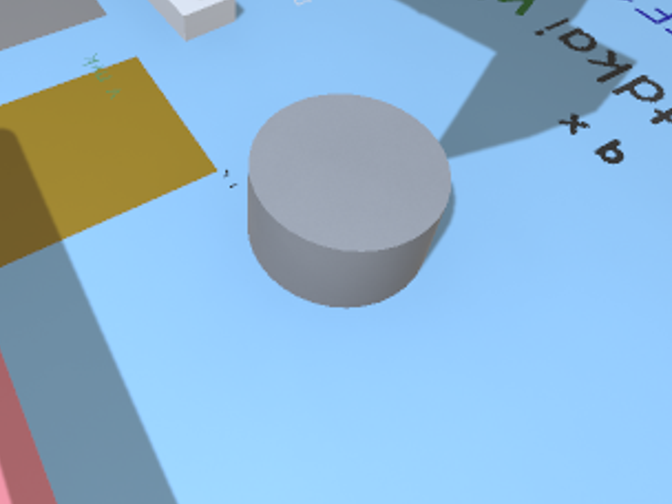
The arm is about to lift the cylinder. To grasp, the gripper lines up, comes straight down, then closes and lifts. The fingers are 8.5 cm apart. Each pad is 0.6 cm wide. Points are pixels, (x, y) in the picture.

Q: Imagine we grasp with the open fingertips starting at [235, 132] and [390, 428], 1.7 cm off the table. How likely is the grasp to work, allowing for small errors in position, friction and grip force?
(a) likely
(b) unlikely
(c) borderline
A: b
